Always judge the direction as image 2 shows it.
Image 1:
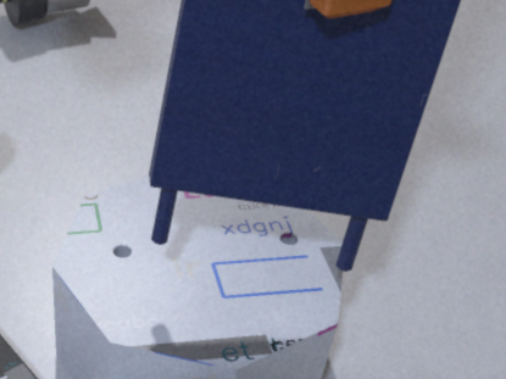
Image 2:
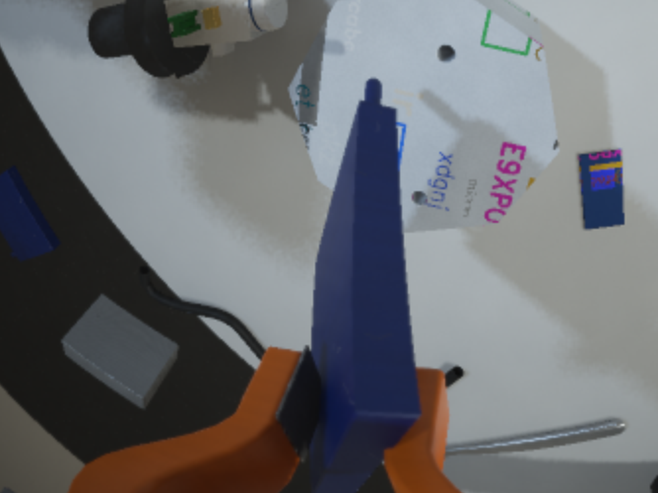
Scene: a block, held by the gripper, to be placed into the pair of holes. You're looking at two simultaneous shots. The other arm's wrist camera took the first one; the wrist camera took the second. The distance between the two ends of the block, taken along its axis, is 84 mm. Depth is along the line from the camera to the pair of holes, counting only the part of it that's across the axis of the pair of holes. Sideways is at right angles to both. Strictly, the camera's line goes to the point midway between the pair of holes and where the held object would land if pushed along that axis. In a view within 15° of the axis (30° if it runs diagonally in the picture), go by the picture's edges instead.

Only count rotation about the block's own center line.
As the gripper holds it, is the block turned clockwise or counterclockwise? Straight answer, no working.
Clockwise
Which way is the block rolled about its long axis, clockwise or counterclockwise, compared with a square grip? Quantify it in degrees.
24° clockwise
